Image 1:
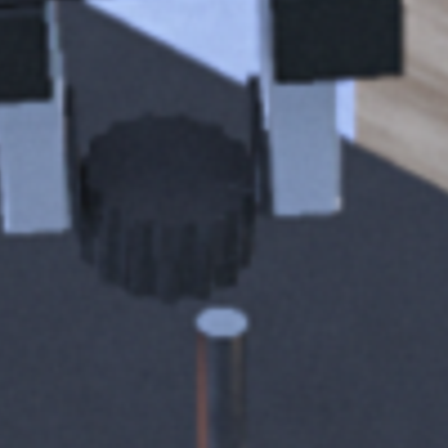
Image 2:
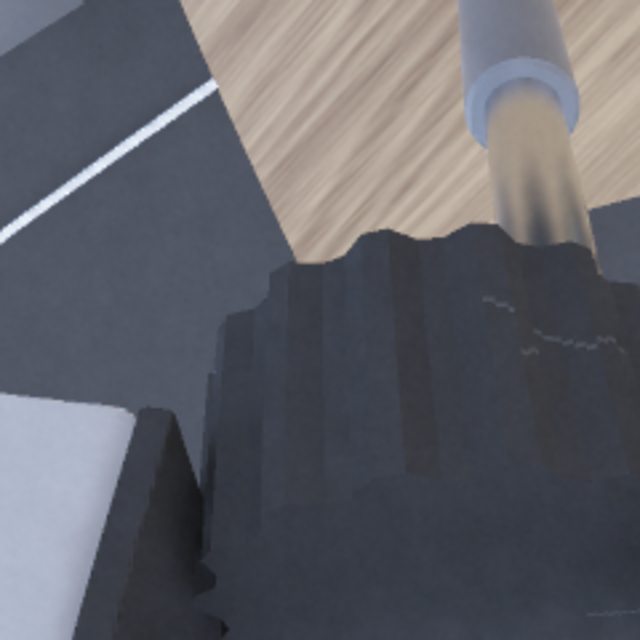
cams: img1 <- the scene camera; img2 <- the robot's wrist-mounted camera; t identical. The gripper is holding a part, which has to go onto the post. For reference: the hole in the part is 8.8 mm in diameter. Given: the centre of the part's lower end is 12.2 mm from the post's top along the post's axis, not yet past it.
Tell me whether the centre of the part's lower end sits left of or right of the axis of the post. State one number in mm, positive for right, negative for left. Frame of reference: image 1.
-9.9
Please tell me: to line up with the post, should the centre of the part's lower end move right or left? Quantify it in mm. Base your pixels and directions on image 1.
Right, 9.9 mm
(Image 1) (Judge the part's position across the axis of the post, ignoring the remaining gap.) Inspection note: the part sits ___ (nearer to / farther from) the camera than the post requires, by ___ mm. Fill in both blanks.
Farther from, 5.1 mm
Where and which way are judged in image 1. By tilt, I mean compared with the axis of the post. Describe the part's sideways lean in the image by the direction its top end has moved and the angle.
Right, 4°
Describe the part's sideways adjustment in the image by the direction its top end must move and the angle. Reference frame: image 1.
Left, 4°
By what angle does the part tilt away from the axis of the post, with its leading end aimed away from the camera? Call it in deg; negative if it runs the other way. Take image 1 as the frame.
8
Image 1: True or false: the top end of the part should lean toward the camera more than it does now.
False
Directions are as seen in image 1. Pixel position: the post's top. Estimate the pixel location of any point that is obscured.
[222, 322]
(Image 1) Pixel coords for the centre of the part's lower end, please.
[164, 243]
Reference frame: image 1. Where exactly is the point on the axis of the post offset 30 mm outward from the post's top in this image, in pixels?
[222, 169]
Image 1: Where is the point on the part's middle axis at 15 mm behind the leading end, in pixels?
[170, 174]
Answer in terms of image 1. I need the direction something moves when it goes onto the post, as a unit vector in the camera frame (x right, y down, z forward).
[0.02, 0.94, 0.33]
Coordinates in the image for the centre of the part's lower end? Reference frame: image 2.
[437, 383]
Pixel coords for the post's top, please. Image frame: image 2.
[558, 322]
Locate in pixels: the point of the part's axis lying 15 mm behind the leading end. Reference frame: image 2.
[460, 581]
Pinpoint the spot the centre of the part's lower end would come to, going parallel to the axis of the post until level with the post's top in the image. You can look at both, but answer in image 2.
[435, 271]
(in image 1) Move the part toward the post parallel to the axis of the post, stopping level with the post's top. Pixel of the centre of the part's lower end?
[164, 304]
